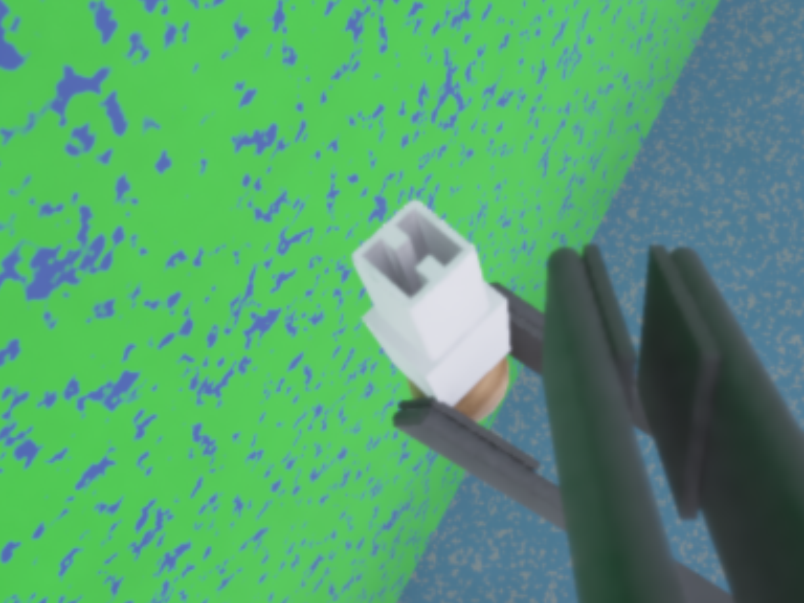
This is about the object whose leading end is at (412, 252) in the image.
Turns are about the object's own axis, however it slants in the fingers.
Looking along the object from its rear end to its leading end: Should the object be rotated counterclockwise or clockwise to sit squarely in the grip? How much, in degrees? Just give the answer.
18° clockwise
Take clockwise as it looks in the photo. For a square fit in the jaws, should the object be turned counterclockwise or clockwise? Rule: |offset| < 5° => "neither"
Counterclockwise
